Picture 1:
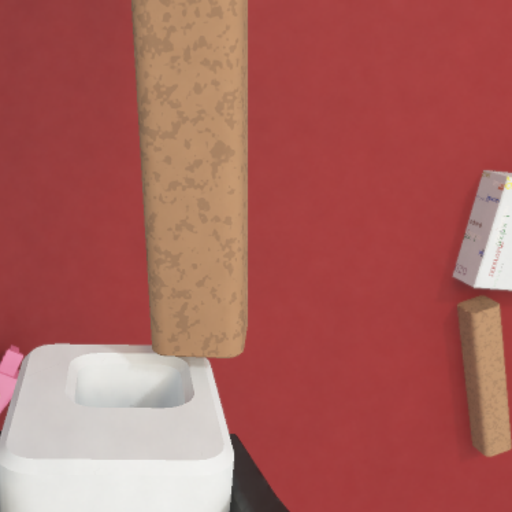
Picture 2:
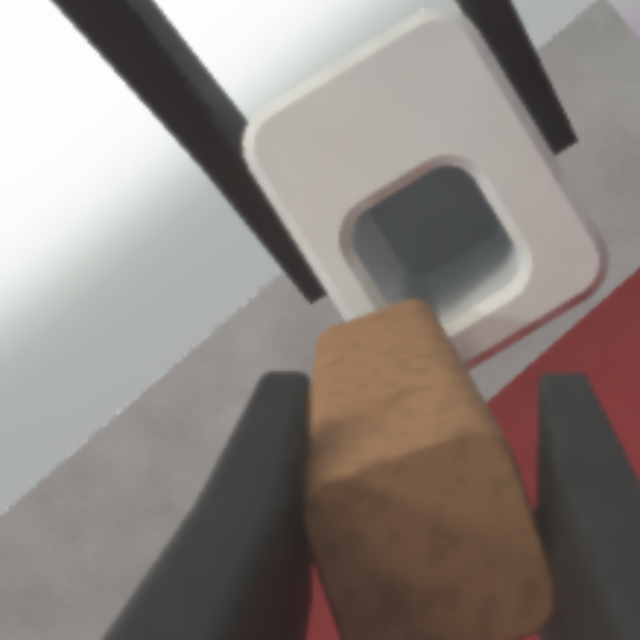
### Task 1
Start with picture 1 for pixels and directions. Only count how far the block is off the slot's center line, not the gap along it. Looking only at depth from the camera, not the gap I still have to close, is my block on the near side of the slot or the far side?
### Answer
It's on the far side.
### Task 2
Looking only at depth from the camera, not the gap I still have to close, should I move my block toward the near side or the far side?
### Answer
Toward the near side.
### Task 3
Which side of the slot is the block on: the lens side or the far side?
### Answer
the far side
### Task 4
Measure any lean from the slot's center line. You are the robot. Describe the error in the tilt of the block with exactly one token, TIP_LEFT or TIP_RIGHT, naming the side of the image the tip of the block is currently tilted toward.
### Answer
TIP_RIGHT
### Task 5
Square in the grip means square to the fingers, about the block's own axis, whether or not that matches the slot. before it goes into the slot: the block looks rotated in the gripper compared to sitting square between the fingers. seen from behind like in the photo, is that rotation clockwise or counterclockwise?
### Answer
counterclockwise
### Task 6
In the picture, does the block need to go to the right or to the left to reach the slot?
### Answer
It needs to go to the left.
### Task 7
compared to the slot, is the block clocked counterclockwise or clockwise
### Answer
clockwise
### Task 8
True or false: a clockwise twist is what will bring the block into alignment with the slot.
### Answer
False
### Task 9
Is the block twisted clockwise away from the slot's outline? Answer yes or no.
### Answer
Yes
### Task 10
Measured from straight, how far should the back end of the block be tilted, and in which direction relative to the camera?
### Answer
3°, away from the camera
